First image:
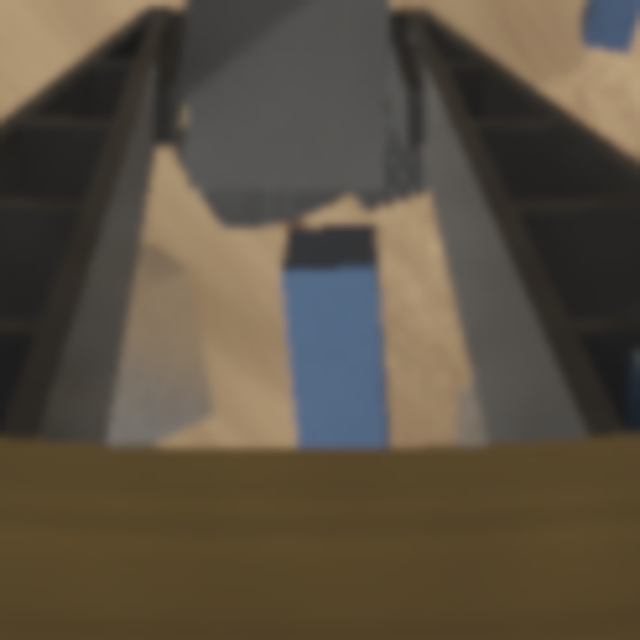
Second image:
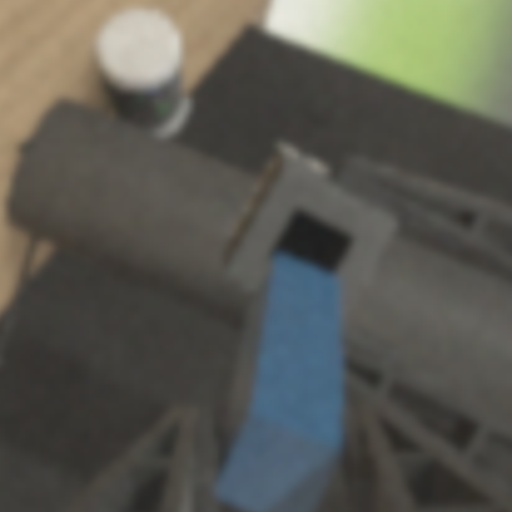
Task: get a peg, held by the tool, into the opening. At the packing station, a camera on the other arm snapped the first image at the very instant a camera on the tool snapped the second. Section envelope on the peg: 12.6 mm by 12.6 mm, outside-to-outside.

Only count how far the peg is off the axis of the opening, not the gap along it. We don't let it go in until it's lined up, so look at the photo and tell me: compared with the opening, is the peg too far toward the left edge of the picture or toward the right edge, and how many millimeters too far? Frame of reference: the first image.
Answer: Toward the right edge, 6.4 mm

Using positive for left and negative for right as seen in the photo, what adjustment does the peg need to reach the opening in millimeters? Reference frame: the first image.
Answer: +6.4 mm

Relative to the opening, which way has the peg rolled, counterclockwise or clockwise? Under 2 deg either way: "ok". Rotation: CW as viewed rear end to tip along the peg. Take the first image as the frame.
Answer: counterclockwise

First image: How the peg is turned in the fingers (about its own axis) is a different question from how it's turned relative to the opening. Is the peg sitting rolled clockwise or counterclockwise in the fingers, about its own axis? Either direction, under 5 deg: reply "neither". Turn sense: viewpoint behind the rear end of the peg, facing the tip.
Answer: clockwise

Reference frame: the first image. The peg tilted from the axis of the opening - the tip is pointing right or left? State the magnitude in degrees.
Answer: 5 deg left

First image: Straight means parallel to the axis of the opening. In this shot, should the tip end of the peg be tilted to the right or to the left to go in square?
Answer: It should be tilted to the right.
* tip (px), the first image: (329, 246)
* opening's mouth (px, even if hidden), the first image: (284, 150)
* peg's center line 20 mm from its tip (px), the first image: (339, 362)
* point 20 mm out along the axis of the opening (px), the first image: (282, 276)
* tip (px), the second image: (293, 295)
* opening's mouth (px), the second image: (309, 251)
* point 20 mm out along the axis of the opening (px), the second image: (313, 271)
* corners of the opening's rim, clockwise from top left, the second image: (296, 205), (356, 237), (323, 296), (262, 264)
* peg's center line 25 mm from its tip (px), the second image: (289, 339)
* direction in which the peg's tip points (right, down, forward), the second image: [0.06, -0.11, 0.99]
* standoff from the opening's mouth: 15.3 mm
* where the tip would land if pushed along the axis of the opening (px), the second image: (292, 278)
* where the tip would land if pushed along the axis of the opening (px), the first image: (332, 149)
